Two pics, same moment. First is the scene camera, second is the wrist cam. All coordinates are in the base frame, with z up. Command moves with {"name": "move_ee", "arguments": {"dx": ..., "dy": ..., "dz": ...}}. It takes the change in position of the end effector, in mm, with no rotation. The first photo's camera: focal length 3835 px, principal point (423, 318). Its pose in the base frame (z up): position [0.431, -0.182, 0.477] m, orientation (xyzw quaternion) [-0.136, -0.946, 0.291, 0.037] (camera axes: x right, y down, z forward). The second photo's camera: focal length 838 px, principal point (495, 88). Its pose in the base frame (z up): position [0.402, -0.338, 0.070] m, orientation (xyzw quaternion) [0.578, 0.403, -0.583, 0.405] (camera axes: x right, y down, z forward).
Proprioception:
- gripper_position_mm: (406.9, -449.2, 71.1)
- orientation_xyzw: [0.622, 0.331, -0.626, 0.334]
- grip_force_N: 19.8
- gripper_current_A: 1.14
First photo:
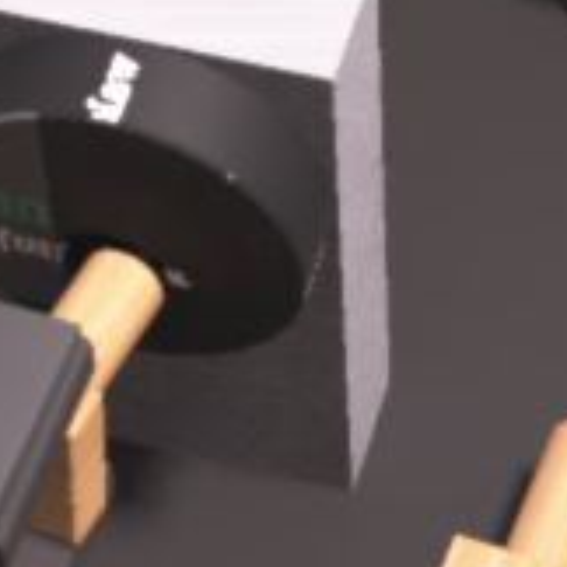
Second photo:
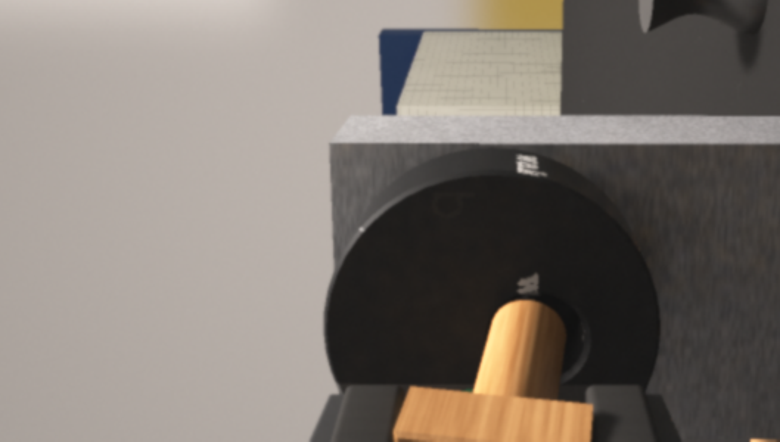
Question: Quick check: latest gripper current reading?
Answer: 1.14 A
